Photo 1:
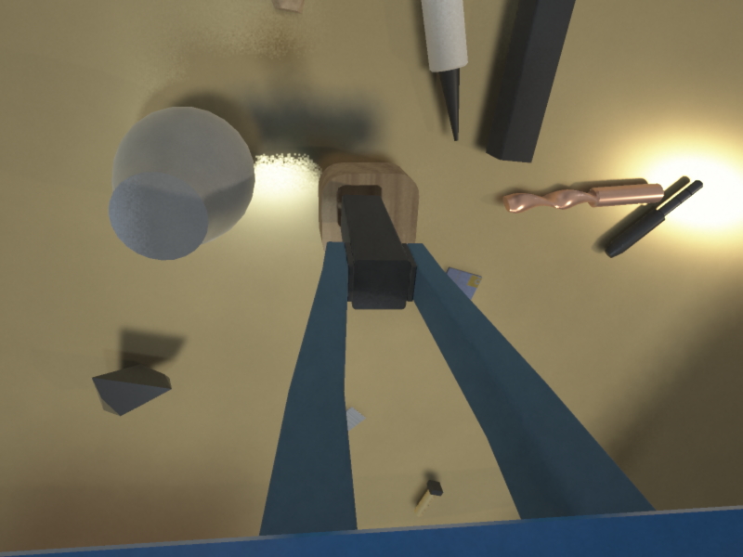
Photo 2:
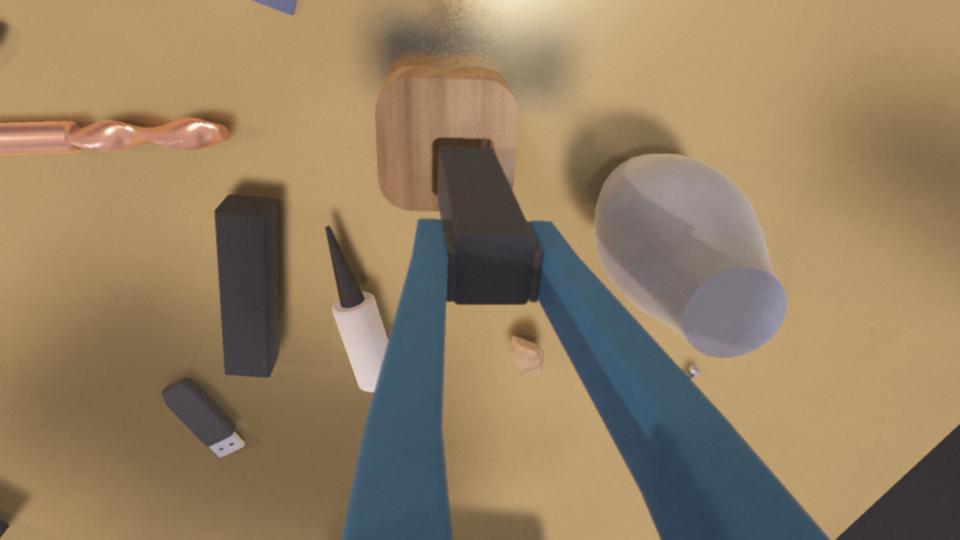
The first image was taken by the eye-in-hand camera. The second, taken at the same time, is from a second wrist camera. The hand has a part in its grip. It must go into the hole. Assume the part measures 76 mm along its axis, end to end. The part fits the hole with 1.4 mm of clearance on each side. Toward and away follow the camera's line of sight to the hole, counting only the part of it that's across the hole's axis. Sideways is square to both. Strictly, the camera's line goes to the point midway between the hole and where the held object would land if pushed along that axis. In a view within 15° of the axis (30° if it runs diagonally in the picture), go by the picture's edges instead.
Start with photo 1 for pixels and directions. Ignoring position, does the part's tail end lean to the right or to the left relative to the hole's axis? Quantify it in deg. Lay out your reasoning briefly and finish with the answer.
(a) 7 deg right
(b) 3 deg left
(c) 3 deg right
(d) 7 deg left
Tip at (360, 214)
50 mm back along its center line: (372, 255)
If it were straight, that would be at (380, 255)
The difference has a component of 7.3 px to the left
At about 2.52 px/mm, that's 7.3 / 2.52 = 2.9 mm
Its tail end leans asin(2.9 / 50) = 3° that way, so its tip points to the right
Answer: b

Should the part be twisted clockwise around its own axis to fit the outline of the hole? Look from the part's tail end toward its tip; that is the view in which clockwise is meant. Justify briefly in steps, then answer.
Across its tip, its midline runs from (341, 213) to (380, 214)
Matched to the hole, that would run from (341, 214) to (380, 214)
So it's rolled about 2° clockwise
Answer: No
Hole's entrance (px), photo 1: (359, 207)
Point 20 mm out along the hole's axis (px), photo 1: (365, 220)
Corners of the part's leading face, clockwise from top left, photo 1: (341, 194), (381, 195), (378, 233), (340, 232)
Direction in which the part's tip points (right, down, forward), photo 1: [-0.11, -0.45, 0.88]
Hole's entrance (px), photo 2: (463, 168)
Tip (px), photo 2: (465, 173)
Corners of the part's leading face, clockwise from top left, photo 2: (439, 145), (494, 147), (490, 200), (437, 199)
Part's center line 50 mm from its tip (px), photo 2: (482, 230)
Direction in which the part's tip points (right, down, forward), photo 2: [-0.11, -0.45, 0.88]
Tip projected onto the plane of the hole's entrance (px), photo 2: (464, 166)
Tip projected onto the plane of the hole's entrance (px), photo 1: (358, 208)

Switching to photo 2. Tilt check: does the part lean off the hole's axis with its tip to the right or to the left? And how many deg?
Left, 4 deg
